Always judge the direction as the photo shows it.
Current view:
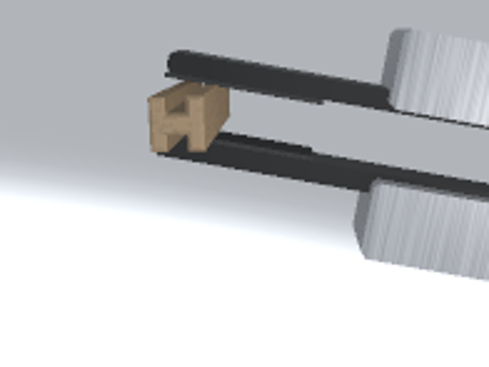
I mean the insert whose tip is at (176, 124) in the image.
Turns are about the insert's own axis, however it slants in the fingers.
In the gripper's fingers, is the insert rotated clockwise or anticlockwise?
anticlockwise

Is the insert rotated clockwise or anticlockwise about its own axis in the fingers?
anticlockwise
